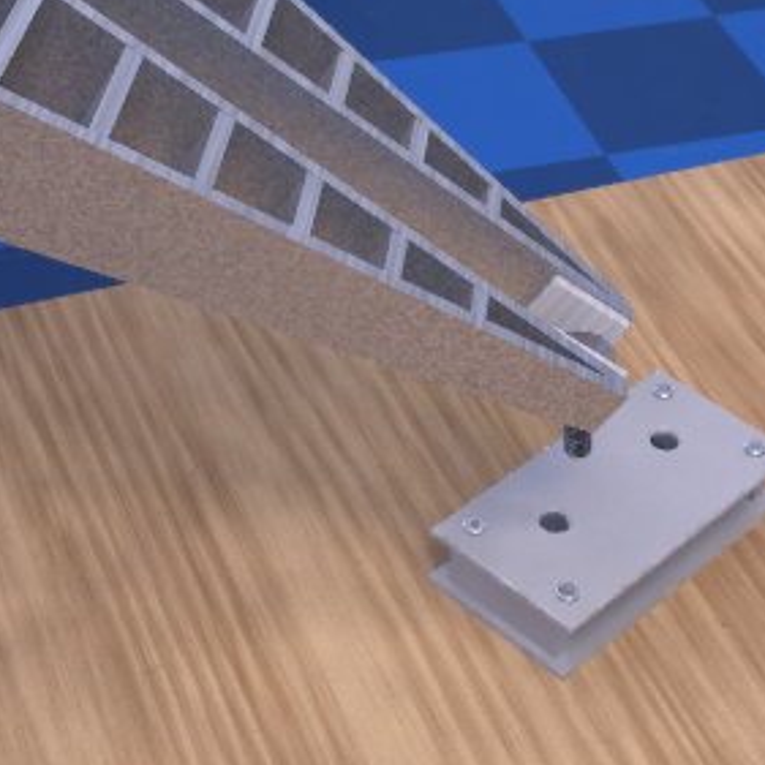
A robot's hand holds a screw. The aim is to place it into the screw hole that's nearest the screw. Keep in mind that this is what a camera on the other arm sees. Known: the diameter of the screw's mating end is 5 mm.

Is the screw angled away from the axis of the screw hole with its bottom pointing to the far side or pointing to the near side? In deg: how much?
Unclear from this view: probably between 14° to the near side and 19° to the far side. A closer look or another angle would help.
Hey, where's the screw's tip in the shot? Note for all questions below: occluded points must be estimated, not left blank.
(577, 449)
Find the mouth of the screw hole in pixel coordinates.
(554, 519)
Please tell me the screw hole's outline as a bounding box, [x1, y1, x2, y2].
[539, 509, 569, 530]
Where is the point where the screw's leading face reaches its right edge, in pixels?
(591, 450)
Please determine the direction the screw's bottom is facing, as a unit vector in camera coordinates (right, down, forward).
[0.06, 0.65, 0.76]
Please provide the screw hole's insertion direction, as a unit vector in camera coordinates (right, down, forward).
[-0.05, 0.68, 0.73]
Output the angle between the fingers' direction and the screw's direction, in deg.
54°
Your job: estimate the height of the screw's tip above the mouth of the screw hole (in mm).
16.9 mm
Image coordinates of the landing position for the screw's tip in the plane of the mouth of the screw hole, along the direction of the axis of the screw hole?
(567, 518)
